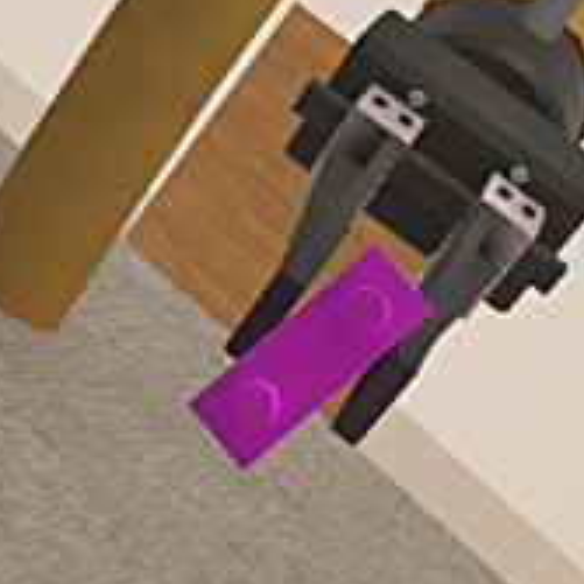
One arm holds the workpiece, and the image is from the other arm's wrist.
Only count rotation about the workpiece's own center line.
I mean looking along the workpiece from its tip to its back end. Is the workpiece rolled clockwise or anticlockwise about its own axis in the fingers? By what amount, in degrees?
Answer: 13° clockwise
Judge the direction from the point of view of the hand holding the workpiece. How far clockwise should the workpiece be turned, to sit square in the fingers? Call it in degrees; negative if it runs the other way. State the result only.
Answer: 13
